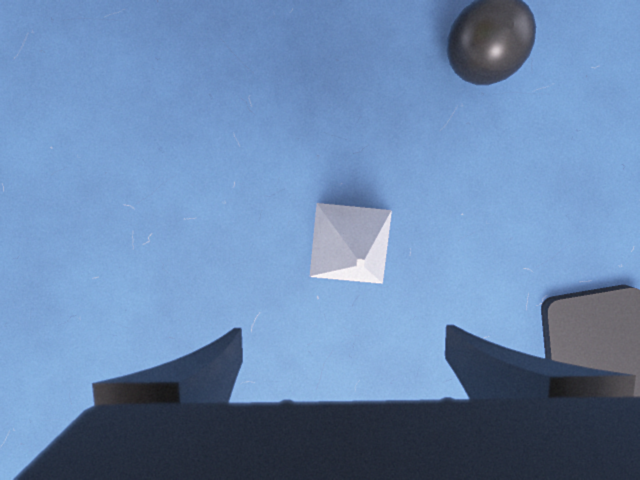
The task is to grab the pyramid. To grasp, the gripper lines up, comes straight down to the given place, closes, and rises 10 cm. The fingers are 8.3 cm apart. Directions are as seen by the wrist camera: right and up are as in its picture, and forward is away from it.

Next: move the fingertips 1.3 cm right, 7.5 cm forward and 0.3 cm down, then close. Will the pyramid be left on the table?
Yes
